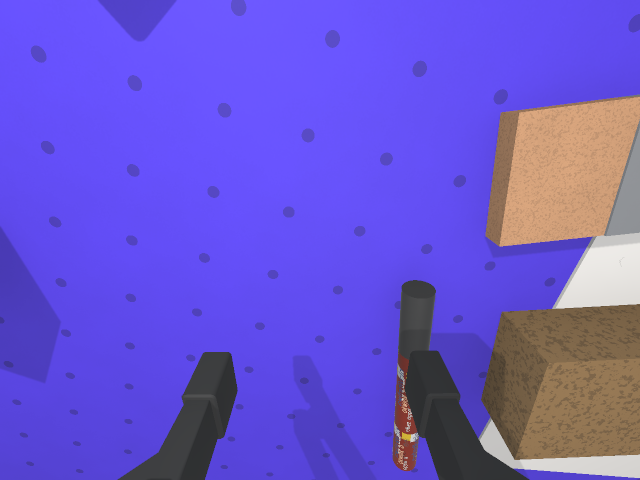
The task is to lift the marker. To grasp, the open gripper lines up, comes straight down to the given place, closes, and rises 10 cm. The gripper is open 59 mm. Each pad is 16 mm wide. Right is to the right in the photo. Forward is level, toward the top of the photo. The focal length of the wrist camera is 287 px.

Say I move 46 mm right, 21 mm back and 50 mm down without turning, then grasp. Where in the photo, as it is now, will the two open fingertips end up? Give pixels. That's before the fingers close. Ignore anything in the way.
(351, 323) and (462, 322)

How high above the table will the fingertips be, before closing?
7 mm

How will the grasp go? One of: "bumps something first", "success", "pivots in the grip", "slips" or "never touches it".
success

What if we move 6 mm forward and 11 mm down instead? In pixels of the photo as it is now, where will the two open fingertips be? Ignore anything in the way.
(240, 335) and (400, 334)

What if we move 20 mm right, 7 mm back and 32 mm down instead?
(299, 323) and (429, 322)

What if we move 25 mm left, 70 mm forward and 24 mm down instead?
(150, 152) and (335, 150)

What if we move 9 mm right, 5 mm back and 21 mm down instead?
(272, 338) and (413, 337)
